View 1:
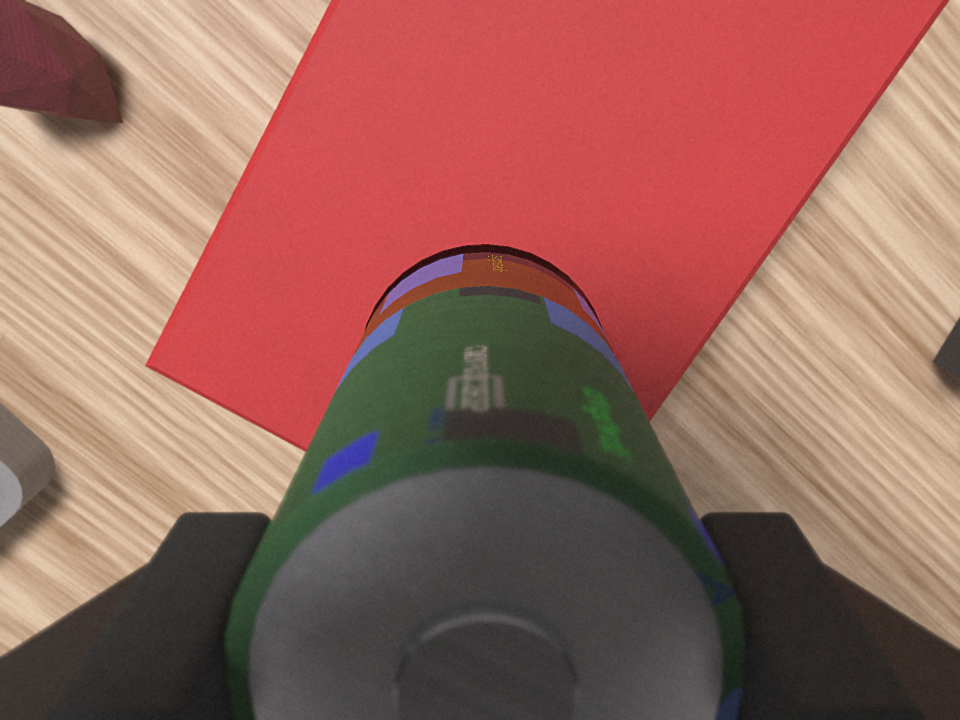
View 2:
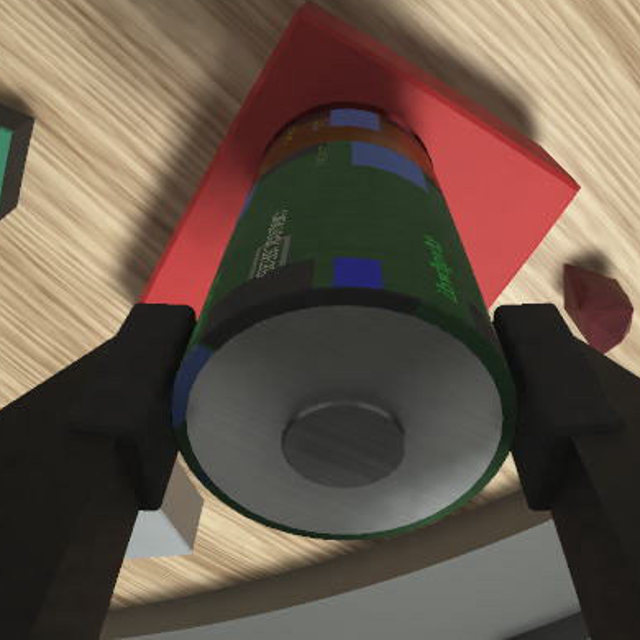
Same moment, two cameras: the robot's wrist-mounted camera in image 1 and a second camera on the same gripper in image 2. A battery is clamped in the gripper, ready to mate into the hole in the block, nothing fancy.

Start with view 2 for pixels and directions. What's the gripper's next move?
It's lined up and straight, so push it straight in.
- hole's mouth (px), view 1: (483,366)
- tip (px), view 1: (483,376)
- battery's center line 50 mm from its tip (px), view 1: (485,587)
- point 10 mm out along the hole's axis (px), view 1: (483,391)
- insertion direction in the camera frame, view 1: [0.00, -0.30, 0.95]
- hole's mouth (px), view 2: (345,189)
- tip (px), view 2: (345,197)
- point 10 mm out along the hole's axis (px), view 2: (345,210)
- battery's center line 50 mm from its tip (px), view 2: (344,369)
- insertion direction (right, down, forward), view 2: [0.00, -0.36, 0.93]
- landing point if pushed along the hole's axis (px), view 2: (345,189)
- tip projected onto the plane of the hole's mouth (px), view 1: (483,366)
